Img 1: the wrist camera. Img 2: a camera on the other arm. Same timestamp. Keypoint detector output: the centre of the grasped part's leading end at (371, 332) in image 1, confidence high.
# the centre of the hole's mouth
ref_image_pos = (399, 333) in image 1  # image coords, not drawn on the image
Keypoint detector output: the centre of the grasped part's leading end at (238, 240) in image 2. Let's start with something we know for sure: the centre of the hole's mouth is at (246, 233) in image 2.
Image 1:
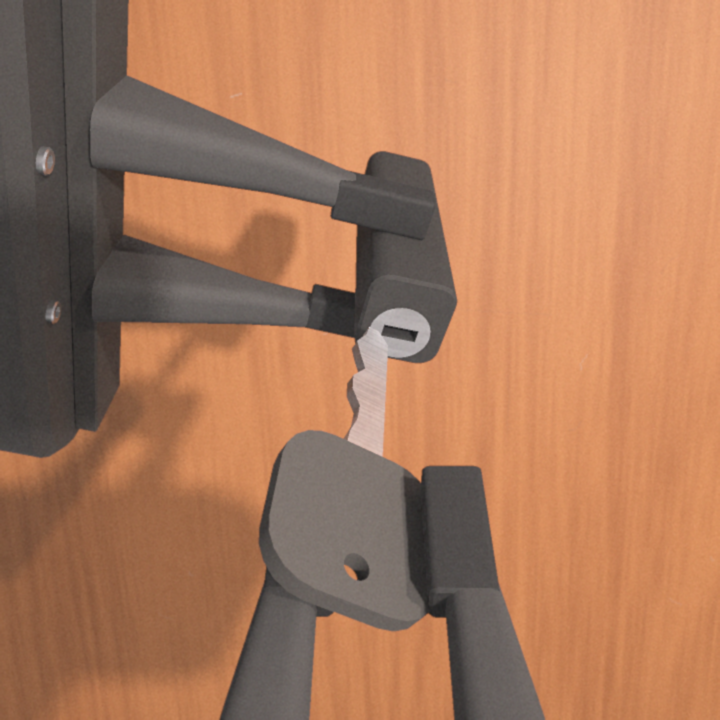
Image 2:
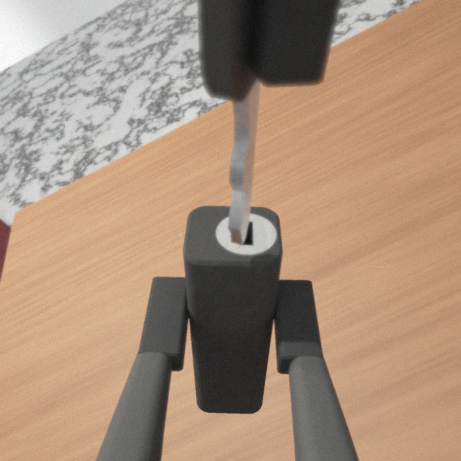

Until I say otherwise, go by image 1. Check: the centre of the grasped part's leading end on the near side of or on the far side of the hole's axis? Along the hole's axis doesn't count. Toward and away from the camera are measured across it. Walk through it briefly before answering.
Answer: Image 1: tip at (371, 332), hole at (399, 333)
Image 2: tip at (238, 240), hole at (246, 233)
Let g be the gap along the axis, d the offset away from image 1's camera, and s the offset to the right in image 1
s ≈ -5.9 mm
In image 1 it looks -0.5 mm out along the axis: 0.59 g + 0.8 d + 0.03 s = -0.5
In image 2 it looks -1.5 mm across the axis (right is positive): 0.94 d - 0.33 s = -1.5
Solving: g = 4.4 mm, d = -3.7 mm
So: Near side

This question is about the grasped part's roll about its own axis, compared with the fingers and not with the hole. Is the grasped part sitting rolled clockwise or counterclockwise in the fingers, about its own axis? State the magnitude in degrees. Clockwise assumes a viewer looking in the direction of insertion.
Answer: 32° clockwise

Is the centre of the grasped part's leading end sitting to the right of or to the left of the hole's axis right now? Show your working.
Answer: Tip at (371, 332), hole at (399, 333)
Gap along the axis ≈ 4.3 mm
Pushed straight in, it lands at (370, 320)
Its miss has a component of 28.2 px left
Scale that way ≈ 4.8 px/mm
Offset = 28.2 / 4.8 = 5.9 mm
So: Left

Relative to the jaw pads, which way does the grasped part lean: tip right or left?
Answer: Right

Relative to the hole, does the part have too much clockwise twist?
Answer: Yes.

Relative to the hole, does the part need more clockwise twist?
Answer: No.

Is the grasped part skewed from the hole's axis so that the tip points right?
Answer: Yes
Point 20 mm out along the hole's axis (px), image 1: (404, 396)
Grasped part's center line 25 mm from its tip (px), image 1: (363, 418)
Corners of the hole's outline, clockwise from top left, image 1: (384, 324), (418, 331), (414, 342), (380, 335)
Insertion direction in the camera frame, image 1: [0.01, -0.62, 0.79]
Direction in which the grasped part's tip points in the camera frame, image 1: [0.07, -0.61, 0.79]
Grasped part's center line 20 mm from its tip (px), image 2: (242, 155)
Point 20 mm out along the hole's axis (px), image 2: (250, 152)
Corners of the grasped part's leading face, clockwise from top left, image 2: (234, 235), (245, 237), (242, 245), (230, 242)
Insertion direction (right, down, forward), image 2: [-0.01, 0.74, 0.67]
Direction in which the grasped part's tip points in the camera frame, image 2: [-0.02, 0.70, 0.71]
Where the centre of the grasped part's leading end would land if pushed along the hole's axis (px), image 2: (237, 255)
